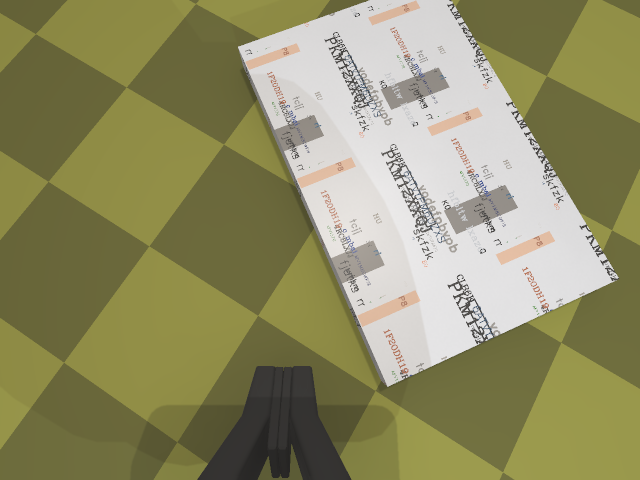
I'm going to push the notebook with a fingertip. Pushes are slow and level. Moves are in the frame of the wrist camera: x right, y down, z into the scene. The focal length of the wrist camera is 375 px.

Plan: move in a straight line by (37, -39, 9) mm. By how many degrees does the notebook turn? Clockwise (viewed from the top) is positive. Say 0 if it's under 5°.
-15

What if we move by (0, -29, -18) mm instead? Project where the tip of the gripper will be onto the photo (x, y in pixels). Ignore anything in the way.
(279, 302)

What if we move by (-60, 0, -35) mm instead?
(12, 440)
